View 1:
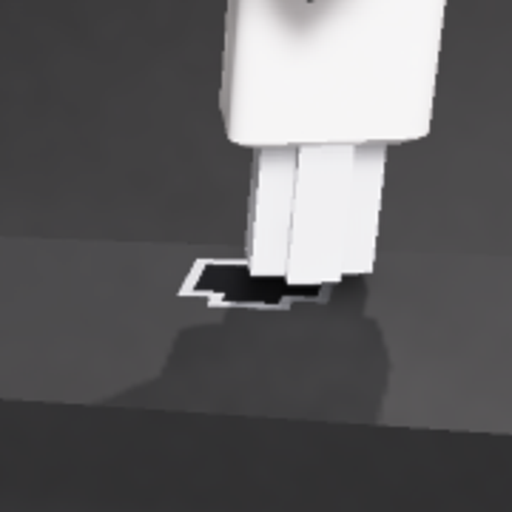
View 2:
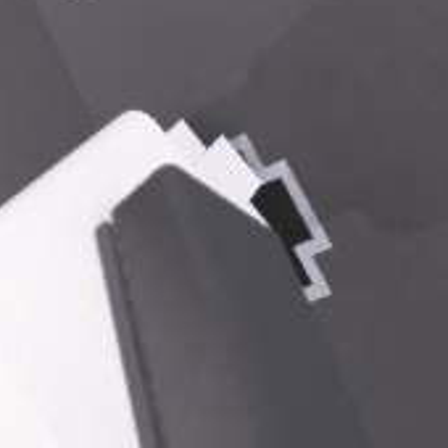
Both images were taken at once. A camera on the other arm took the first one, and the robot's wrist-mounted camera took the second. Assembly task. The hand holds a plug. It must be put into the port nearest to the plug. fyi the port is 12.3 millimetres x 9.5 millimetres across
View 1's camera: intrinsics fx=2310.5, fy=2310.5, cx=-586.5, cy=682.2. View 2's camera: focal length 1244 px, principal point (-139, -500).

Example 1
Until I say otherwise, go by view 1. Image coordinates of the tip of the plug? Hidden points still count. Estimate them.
(307, 262)

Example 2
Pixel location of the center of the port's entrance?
(260, 280)

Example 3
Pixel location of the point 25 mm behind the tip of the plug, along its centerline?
(331, 22)

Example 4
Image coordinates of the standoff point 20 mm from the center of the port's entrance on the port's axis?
(268, 92)

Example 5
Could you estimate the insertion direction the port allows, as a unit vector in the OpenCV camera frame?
[0.15, 0.84, 0.52]

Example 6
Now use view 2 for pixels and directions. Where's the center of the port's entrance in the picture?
(243, 229)

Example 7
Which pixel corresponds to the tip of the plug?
(202, 194)

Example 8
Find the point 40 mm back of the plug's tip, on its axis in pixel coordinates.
(60, 361)

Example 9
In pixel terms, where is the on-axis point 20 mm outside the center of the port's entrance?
(195, 315)

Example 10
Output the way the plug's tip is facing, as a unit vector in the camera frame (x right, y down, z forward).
[0.48, 0.19, 0.86]

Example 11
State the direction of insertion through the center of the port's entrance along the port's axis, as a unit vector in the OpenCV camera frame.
[0.46, 0.16, 0.87]

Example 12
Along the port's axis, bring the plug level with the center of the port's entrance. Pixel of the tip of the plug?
(205, 189)

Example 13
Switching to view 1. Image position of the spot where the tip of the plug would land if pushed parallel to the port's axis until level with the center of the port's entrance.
(306, 276)

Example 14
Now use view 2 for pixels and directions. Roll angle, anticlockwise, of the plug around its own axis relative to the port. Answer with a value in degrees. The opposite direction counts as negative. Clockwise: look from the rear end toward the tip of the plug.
14.9

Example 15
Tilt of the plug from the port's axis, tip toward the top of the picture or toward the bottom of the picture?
down

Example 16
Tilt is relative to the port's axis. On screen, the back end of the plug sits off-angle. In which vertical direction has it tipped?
Up

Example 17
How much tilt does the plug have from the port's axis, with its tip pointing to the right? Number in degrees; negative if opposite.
1.0

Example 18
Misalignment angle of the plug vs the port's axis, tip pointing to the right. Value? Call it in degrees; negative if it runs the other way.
1.0

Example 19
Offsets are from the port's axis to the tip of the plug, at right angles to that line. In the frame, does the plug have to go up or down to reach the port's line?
It has to go down in the frame.

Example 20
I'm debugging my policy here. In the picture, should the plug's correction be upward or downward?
Downward
